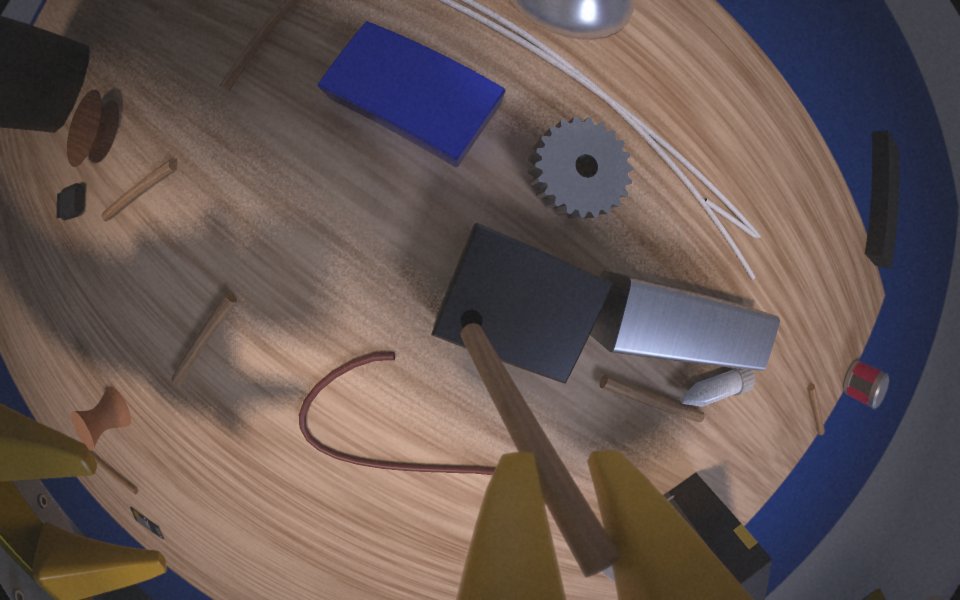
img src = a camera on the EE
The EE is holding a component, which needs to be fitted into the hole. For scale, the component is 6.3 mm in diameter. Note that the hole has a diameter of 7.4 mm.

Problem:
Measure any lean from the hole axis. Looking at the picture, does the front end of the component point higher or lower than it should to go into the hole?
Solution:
higher
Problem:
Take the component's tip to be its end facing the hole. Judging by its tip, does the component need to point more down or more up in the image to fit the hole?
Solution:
down
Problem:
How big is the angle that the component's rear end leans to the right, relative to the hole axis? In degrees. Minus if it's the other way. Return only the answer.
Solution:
14
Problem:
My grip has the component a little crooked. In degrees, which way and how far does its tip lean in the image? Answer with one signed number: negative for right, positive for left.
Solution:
14°
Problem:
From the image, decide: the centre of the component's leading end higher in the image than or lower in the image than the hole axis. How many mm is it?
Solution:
Higher, 1 mm
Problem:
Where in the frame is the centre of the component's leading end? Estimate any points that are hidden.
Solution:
(471, 333)
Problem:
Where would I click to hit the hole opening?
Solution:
(471, 320)
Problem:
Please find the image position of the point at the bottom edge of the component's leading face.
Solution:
(470, 342)
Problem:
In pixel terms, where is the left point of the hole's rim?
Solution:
(460, 320)
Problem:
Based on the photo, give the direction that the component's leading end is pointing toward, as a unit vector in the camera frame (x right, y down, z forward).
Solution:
[-0.30, -0.45, 0.84]
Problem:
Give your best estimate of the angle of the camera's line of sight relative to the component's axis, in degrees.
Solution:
37 degrees
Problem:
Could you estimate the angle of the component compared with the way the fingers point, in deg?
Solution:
16 degrees
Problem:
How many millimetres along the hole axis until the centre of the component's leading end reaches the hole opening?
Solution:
Hard to tell when looking along the axis: probably 10 to 22 mm. A look from the side would help.
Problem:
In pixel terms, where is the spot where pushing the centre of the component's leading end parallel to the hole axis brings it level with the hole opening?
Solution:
(469, 318)
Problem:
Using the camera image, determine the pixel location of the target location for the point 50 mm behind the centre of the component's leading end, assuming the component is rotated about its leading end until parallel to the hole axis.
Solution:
(483, 430)
